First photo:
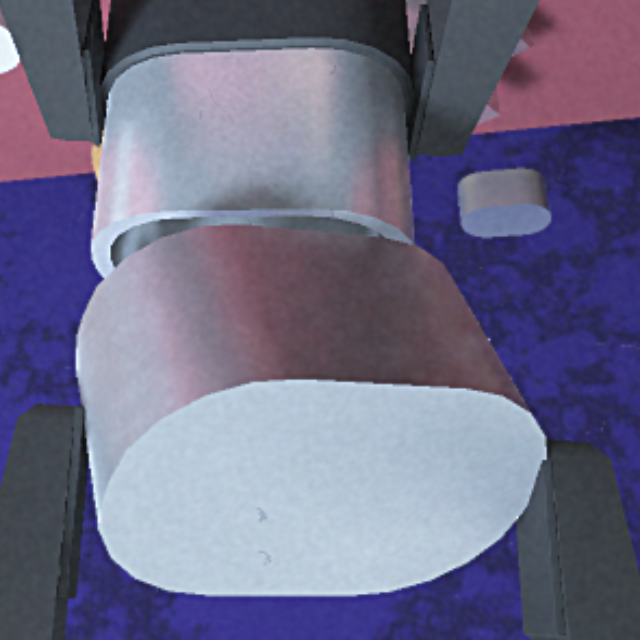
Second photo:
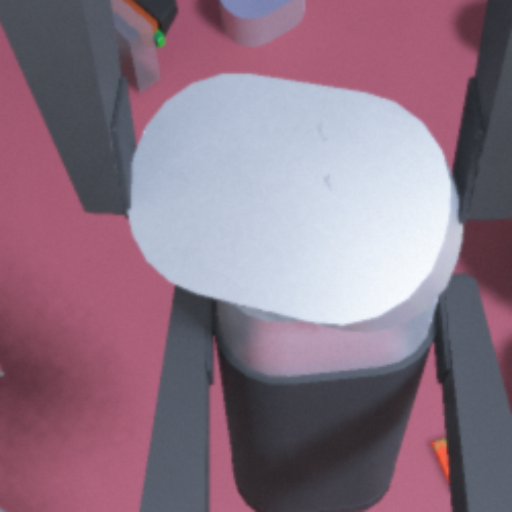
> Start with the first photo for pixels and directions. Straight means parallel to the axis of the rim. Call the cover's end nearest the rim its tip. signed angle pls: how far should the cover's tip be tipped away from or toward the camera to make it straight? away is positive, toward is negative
-20.9°

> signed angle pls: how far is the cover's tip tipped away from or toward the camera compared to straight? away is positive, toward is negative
+20.9°

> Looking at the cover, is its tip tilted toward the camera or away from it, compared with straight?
away

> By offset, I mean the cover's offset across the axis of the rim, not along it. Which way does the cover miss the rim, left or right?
right

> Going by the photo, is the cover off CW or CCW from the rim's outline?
It's off 23.9° CW.

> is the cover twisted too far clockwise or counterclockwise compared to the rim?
clockwise

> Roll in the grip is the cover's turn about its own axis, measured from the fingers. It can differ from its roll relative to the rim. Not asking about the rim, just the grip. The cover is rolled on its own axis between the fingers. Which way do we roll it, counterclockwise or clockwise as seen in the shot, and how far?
Counterclockwise, 13.0°

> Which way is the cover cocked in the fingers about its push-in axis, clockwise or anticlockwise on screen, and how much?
clockwise, 13.0°

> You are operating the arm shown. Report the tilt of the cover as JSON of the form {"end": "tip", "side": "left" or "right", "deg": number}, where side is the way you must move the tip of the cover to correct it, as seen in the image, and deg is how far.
{"end": "tip", "side": "right", "deg": 14.8}
